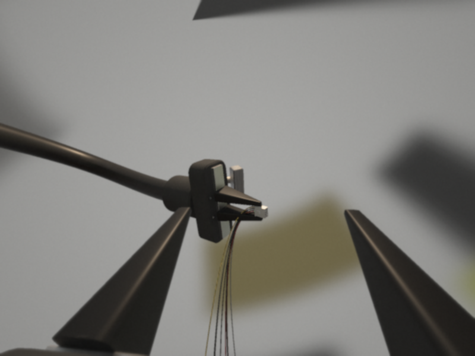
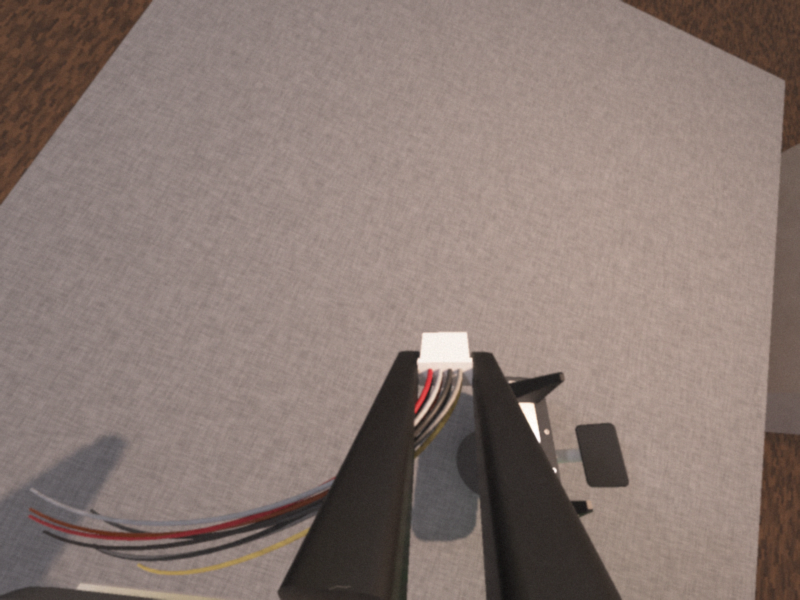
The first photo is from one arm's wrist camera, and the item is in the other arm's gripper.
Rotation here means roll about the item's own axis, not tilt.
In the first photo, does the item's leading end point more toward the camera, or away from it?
Toward
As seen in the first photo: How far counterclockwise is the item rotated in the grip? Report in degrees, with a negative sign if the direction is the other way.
-2
